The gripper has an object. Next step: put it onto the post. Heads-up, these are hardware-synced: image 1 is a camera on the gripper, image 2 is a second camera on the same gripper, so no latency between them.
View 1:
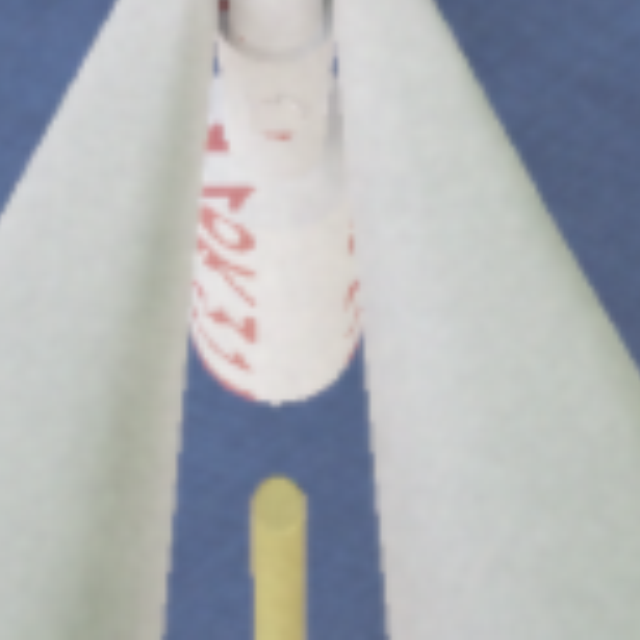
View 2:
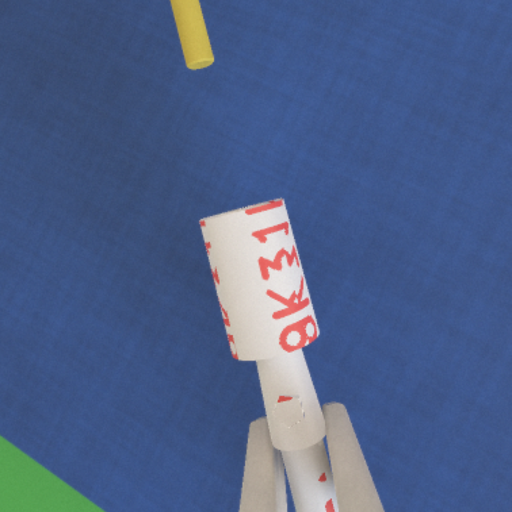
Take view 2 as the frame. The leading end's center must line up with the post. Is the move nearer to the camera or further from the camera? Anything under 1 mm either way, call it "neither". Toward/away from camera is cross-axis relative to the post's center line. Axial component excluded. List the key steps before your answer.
View 2: leading end at (241, 208), post at (201, 65)
View 1: leading end at (276, 310), post at (278, 504)
Let g be the gap along the axis, d the offset away from view 2's camera, and s the offset to the right in view 2
s ≈ 0.6 mm
In view 2 it looks 26.4 mm out along the axis: 0.96 g + 0.28 d = 26.4
In view 1 it looks 13.6 mm out along the axis: 0.42 g + 0.9 d + 0.13 s = 13.6
Solving: g = 26.8 mm, d = 2.5 mm
Final answer: nearer

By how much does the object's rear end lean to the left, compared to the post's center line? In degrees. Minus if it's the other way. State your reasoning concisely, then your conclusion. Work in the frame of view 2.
Leading end at (241, 208)
30 mm back along its center line: (285, 381)
If it were straight, that would be at (285, 381)
The difference has a component of 0.0 px to the left
At about 5.91 px/mm, that's 0.0 / 5.91 = 0.0 mm
Its rear end leans asin(0.0 / 30) = 0° that way
Final answer: 0

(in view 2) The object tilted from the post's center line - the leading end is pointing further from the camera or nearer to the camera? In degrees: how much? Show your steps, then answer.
If it were straight, the object would be seen about 91° from end-on
It's seen about 91° from end-on
Its rear end leans 91 - 91 = 0°
Final answer: 0 degrees

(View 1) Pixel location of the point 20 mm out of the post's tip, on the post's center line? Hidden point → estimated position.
(278, 384)

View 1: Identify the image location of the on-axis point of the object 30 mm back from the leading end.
(275, 85)

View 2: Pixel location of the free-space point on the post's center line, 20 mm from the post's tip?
(228, 171)

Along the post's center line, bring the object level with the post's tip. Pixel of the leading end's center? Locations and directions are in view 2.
(205, 67)

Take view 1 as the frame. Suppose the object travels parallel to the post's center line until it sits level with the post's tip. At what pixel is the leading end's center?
(276, 473)
